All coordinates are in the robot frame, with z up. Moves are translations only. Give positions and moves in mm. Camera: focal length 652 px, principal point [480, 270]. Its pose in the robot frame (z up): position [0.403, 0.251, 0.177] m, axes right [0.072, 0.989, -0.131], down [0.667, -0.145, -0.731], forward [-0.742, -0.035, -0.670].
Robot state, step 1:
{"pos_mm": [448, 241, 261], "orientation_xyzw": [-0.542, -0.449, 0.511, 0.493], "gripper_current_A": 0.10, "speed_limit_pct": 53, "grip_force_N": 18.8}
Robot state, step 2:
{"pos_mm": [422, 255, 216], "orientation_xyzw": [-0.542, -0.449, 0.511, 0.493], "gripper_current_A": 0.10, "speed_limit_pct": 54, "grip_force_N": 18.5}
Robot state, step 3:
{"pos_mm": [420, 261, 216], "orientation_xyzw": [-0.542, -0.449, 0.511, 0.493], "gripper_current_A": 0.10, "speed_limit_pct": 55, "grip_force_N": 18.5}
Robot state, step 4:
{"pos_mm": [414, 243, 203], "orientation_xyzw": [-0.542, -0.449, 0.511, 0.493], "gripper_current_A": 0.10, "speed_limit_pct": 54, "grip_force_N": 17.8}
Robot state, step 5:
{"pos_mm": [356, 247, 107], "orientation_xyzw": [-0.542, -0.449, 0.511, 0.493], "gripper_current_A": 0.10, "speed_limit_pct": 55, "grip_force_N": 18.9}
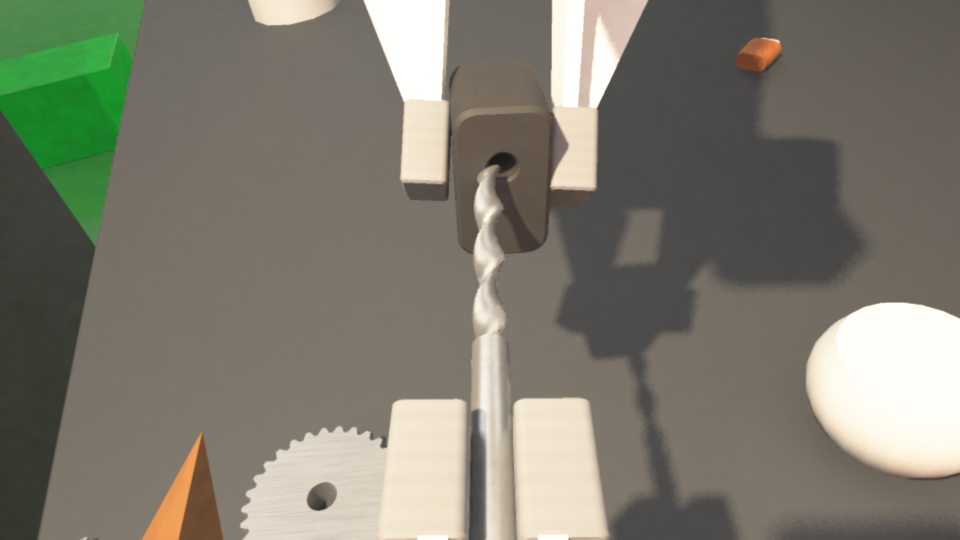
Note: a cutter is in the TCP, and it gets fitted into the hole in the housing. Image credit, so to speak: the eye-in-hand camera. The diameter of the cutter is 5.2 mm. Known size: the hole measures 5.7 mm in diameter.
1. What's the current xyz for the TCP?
[356, 247, 107]
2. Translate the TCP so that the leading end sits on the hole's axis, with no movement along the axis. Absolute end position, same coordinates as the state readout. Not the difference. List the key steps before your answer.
Now at [356, 247, 107]
Move by [0, 3, 0]
x: 356 + 0 = 356
y: 247 + 3 = 250
z: 107 + 0 = 107
So: [356, 250, 107]
